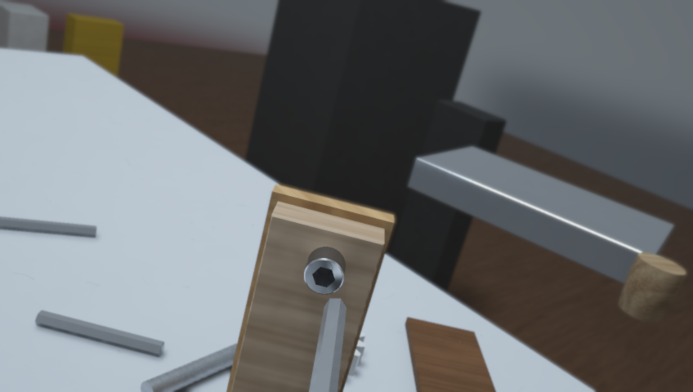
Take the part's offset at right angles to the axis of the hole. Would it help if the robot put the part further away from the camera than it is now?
No
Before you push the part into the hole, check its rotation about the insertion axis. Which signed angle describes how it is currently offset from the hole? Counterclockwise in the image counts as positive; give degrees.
+14.5°
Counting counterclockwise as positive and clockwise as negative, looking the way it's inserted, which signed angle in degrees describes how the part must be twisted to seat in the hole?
-14.5°
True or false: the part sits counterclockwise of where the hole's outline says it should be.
True.
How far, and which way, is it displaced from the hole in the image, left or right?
4.4 mm right
